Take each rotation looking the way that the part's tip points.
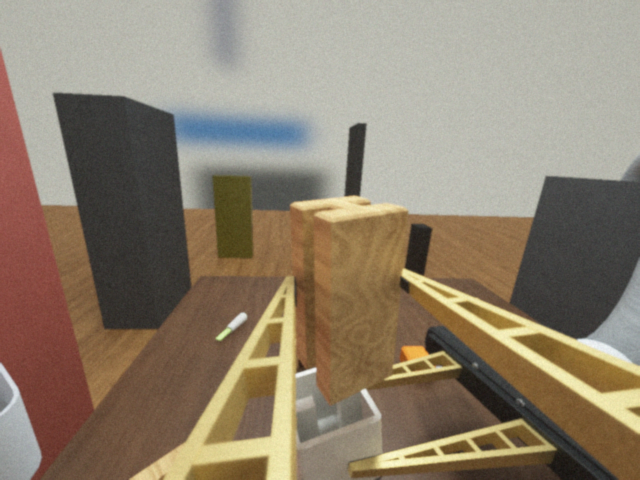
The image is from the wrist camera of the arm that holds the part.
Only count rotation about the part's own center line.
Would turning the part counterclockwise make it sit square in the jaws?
no

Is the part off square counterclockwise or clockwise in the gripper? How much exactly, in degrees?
23° counterclockwise
